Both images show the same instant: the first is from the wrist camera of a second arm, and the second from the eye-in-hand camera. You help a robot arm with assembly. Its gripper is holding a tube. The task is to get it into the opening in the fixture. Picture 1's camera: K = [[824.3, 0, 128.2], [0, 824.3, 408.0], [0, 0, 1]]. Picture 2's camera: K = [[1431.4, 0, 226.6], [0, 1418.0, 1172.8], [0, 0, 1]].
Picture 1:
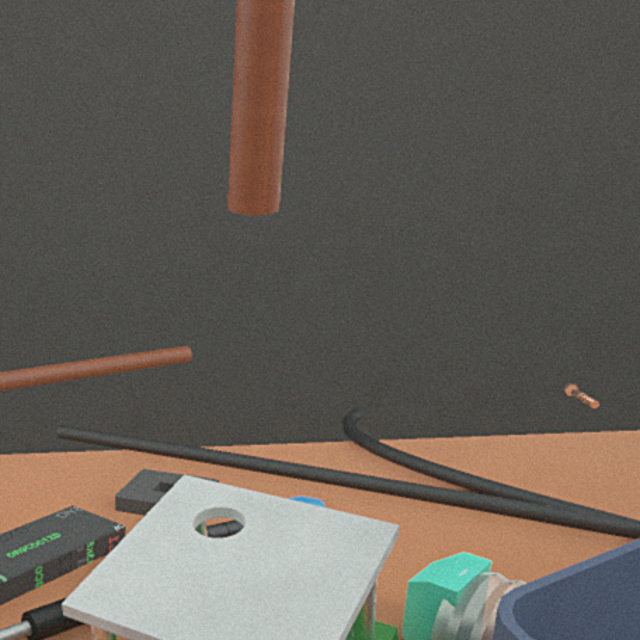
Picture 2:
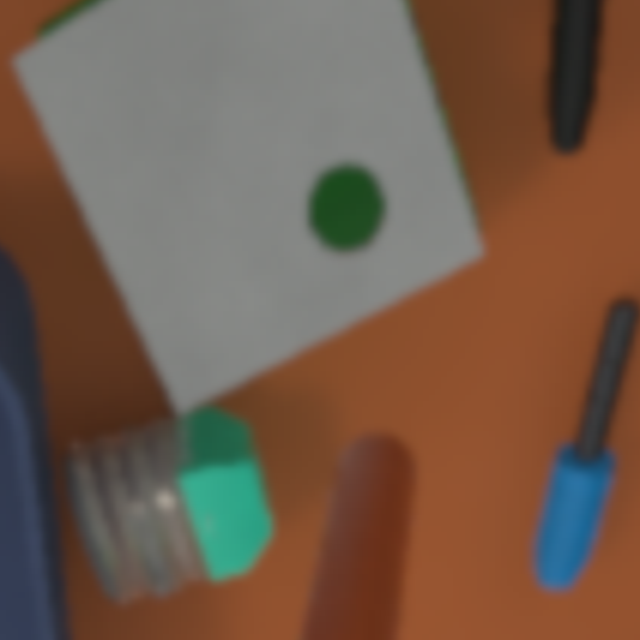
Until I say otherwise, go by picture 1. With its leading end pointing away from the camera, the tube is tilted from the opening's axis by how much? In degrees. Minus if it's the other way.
+1
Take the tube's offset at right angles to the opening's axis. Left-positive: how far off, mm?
-11.0 mm
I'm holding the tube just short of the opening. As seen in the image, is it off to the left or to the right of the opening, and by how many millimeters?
To the right, 11.0 mm
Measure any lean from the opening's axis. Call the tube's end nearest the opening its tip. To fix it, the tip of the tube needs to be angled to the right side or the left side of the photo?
It needs to be angled to the right side.
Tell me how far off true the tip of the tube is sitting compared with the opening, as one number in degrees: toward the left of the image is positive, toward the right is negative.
6°
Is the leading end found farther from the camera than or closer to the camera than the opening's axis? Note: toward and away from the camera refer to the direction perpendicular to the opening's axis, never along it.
farther
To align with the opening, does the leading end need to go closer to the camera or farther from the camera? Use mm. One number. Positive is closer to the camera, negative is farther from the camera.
+14.4
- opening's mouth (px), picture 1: (219, 522)
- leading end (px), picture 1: (253, 208)
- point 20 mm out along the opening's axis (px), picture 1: (213, 447)
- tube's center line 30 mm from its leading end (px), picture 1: (262, 50)
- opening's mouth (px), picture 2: (346, 210)
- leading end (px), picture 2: (376, 475)
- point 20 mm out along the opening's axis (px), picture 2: (346, 237)
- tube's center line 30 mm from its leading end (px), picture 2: (359, 578)
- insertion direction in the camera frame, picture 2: [0.06, -0.69, 0.72]
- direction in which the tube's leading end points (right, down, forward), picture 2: [0.13, -0.73, 0.67]
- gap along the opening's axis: 68.3 mm
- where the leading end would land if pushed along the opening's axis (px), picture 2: (370, 337)
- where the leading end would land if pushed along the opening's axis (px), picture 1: (264, 485)
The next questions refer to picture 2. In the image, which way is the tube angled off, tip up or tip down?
Tip up
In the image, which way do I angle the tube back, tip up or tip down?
Tip down
